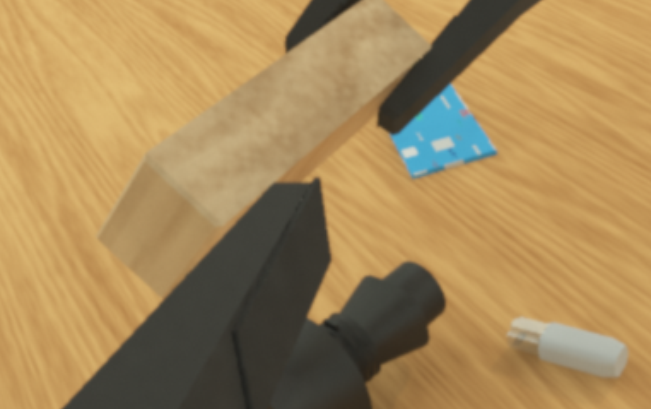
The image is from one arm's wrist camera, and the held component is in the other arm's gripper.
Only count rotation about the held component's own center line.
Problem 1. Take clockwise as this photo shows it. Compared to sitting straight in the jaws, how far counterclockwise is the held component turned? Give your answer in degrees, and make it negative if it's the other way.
-11

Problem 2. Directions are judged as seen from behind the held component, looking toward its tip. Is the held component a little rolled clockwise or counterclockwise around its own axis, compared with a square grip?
Counterclockwise

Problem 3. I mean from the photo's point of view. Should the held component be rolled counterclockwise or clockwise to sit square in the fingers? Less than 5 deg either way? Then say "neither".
Counterclockwise

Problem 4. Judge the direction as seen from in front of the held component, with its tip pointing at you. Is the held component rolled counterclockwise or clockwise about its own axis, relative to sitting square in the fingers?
Clockwise
